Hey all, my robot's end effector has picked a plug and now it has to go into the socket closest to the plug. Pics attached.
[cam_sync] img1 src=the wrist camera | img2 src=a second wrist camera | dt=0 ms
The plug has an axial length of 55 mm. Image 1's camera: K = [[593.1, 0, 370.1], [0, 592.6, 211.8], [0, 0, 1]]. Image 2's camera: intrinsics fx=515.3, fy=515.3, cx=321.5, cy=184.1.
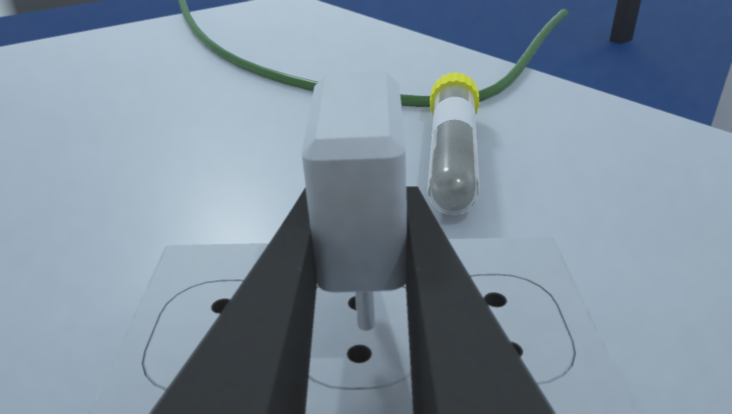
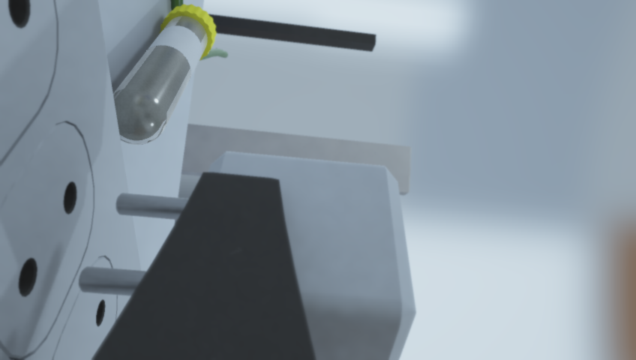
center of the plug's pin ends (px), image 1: [366, 299]
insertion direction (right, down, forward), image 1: [0.01, 0.84, 0.54]
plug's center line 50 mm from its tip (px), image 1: [355, 124]

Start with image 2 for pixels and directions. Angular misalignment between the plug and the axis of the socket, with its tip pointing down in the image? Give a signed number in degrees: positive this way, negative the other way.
0
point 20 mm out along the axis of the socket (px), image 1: [357, 267]
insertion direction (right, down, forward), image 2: [-0.99, -0.09, -0.09]

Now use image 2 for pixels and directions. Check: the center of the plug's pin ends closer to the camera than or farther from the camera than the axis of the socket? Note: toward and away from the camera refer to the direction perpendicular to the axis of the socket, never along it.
farther
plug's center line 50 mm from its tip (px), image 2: [371, 261]
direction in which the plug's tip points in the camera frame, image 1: [0.04, 0.82, 0.56]
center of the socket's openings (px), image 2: [51, 234]
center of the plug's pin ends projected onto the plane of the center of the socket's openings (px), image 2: [57, 234]
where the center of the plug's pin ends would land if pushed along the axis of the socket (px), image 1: [367, 321]

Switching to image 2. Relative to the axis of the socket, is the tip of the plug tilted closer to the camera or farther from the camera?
farther

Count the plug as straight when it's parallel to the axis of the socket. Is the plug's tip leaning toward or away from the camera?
It's leaning away from the camera.
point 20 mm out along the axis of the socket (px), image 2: [166, 243]
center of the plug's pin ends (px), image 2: [102, 238]
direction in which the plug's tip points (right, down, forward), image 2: [-0.99, -0.09, -0.05]
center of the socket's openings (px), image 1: [359, 327]

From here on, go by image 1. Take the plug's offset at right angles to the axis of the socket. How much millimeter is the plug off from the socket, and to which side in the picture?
2 mm to the right

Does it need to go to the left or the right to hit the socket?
left
